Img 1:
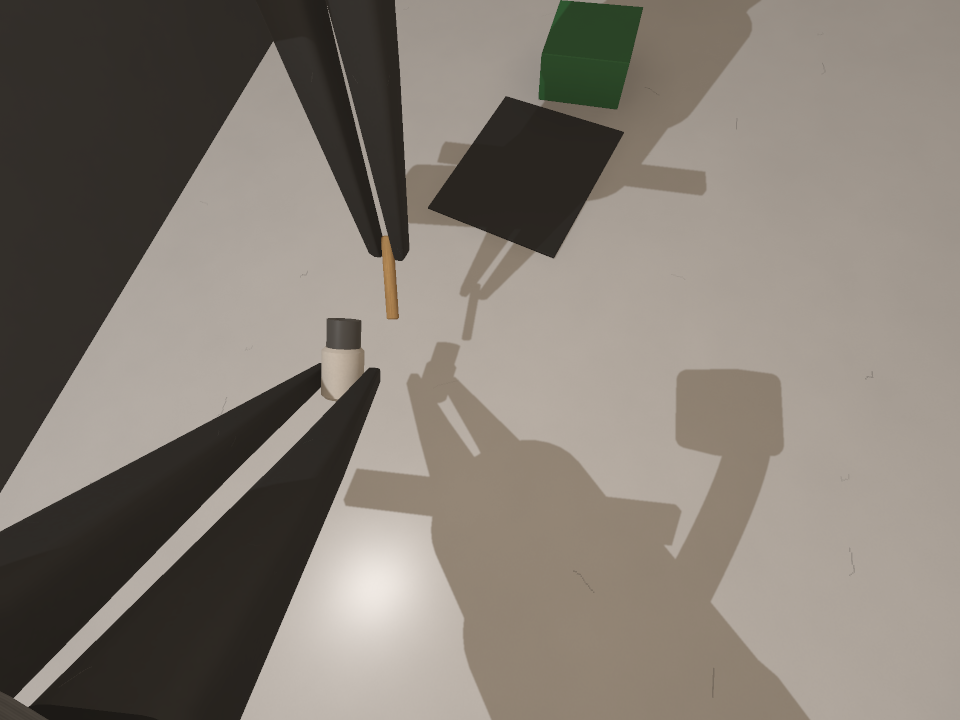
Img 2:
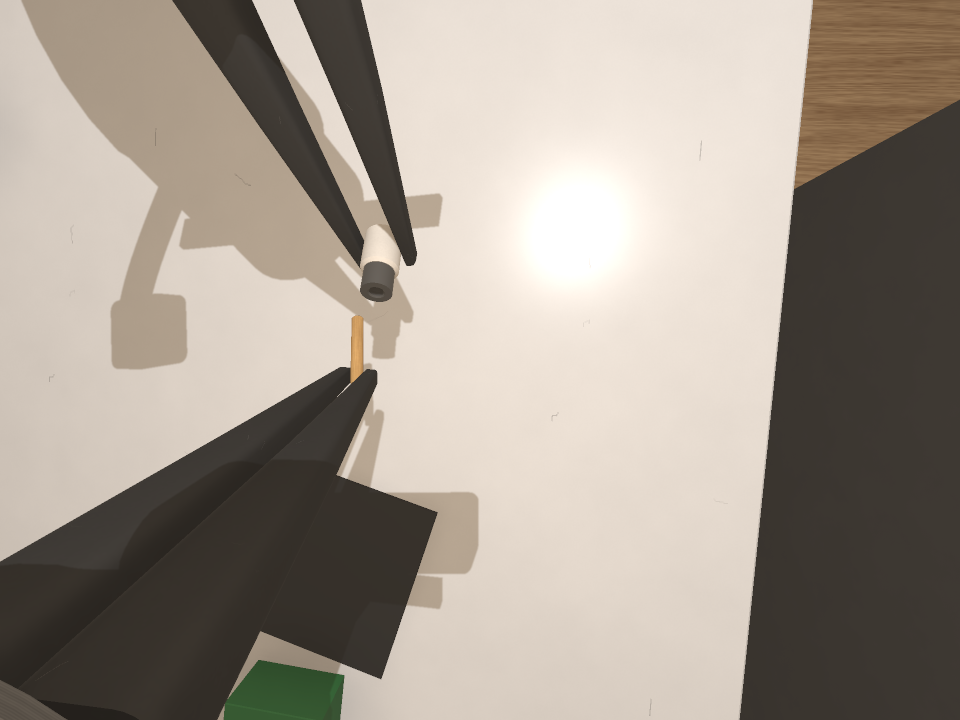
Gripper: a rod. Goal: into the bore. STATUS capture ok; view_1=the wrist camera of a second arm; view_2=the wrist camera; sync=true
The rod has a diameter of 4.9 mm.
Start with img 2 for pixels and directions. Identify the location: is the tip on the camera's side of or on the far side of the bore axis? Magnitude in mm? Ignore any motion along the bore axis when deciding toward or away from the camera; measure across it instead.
Far side, 19.7 mm
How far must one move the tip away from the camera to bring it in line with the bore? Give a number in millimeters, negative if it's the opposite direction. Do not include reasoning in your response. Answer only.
-19.7
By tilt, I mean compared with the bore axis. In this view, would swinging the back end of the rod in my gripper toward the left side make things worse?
No
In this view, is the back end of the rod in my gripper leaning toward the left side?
No
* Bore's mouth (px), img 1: (344, 319)
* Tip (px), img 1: (392, 319)
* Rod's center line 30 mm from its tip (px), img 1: (387, 242)
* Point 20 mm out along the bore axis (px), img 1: (345, 263)
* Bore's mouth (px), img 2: (376, 292)
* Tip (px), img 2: (357, 317)
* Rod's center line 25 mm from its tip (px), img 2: (356, 370)
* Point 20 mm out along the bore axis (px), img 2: (369, 337)
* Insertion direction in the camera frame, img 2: [0.01, -0.89, 0.46]
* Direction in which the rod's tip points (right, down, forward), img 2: [-0.12, -0.88, 0.45]
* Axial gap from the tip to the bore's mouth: 0.4 mm
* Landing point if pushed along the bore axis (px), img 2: (357, 317)
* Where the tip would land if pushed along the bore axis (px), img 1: (392, 320)
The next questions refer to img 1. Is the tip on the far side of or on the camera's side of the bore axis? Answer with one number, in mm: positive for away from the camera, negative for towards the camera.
9.8
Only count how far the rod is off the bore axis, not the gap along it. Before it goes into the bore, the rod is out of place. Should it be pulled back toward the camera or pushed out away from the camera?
Pulled back
